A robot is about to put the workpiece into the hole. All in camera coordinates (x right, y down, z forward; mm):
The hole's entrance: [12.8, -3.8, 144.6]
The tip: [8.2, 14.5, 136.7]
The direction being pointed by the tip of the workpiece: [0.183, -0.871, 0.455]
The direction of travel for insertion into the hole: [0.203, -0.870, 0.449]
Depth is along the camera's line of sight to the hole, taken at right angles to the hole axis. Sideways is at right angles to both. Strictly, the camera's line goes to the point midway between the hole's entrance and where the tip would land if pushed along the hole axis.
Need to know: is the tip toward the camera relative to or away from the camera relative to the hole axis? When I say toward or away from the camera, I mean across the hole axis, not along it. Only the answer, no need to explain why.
Away
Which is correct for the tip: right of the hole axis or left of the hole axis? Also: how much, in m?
0.0004 m left
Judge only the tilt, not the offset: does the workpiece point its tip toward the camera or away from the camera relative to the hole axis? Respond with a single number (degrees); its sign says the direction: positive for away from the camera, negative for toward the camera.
0
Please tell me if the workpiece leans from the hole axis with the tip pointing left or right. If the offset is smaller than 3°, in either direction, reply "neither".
neither
